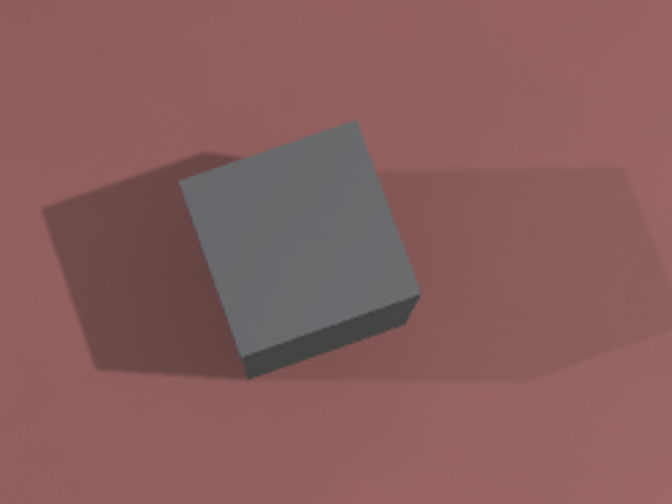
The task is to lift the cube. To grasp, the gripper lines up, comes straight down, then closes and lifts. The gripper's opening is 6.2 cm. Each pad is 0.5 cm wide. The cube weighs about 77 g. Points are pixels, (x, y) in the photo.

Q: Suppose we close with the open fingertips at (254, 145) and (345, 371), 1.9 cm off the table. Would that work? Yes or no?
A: Yes
